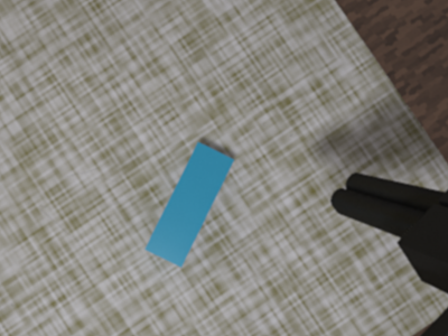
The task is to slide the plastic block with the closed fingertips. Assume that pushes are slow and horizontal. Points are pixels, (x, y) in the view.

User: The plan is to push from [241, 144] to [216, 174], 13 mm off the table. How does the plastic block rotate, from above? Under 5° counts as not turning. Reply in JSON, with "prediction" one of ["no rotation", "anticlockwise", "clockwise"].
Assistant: {"prediction": "no rotation"}
